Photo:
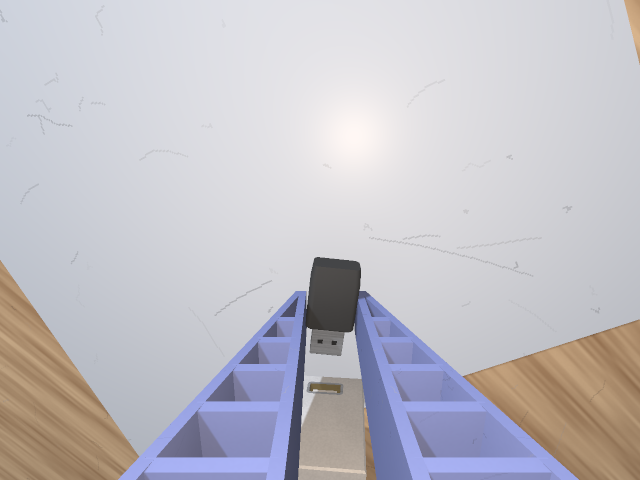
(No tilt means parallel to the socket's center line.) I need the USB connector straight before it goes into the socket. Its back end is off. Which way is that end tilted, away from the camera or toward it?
Toward the camera.
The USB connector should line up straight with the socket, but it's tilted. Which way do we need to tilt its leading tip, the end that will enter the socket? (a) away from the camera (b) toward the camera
b
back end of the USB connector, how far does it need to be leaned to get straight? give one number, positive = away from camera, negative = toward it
+3°
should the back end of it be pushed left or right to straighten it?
left
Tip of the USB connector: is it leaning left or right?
Left.
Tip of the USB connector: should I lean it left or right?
Right.
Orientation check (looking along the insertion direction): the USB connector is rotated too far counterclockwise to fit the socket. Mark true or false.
True
